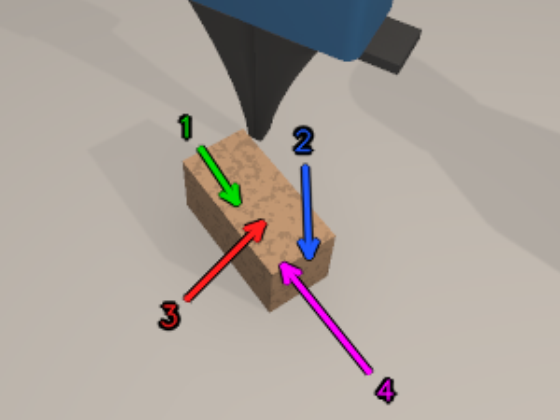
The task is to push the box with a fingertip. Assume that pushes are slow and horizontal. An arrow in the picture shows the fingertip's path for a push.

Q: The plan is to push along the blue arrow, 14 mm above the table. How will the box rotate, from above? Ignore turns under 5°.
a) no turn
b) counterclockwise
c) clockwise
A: c
